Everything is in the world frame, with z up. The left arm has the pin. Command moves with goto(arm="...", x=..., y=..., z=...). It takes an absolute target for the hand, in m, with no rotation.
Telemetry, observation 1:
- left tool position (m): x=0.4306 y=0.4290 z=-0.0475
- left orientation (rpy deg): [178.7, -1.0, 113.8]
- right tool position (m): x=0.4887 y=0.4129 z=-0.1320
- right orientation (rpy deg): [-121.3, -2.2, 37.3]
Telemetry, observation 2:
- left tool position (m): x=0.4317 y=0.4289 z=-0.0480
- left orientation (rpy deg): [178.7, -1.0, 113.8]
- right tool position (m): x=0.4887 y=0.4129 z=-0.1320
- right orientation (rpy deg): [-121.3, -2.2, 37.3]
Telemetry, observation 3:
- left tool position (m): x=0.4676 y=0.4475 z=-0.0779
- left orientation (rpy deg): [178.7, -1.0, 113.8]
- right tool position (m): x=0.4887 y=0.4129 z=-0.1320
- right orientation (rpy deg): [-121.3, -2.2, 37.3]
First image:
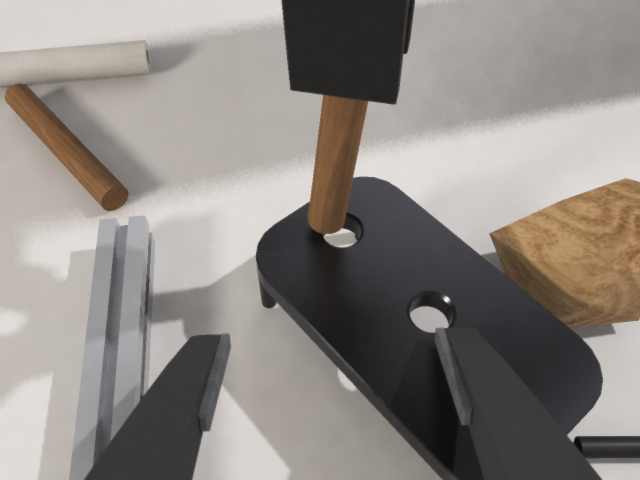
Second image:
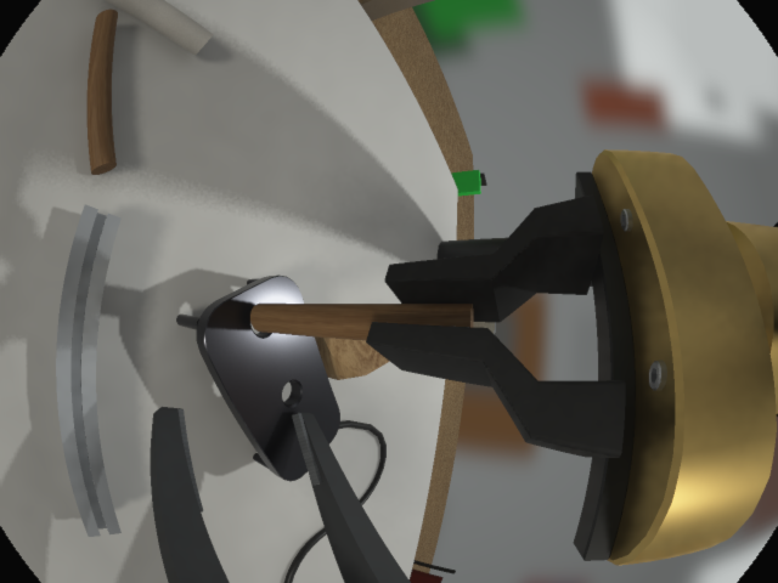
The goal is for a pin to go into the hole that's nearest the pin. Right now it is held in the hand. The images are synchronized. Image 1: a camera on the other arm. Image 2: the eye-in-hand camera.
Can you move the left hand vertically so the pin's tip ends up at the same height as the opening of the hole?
goto(arm="left", x=0.4676, y=0.4475, z=-0.0815)
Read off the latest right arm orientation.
[-121.3, -2.2, 37.3]
